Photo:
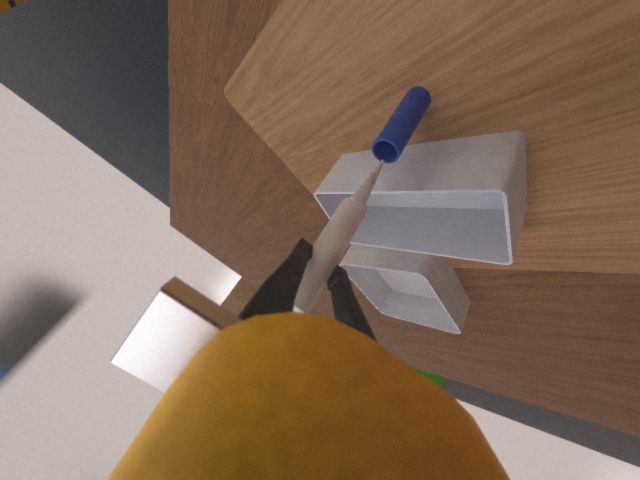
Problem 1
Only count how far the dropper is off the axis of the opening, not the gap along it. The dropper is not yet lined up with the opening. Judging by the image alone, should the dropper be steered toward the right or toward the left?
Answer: Toward the left
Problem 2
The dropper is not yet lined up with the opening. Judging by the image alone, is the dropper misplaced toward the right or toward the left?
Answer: Toward the right
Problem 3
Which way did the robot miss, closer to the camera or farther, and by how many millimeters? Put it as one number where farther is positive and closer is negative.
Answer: -8 mm
